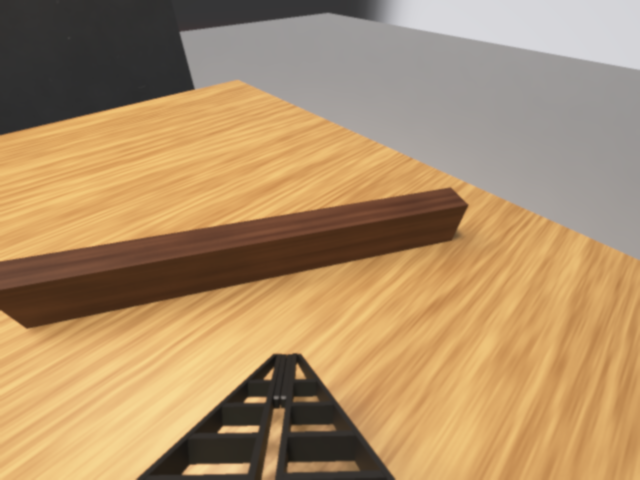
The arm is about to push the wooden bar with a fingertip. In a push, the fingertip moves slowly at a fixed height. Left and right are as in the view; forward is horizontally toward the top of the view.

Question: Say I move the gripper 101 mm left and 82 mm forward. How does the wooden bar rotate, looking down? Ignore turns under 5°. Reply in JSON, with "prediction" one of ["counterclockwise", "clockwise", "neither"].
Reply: {"prediction": "clockwise"}
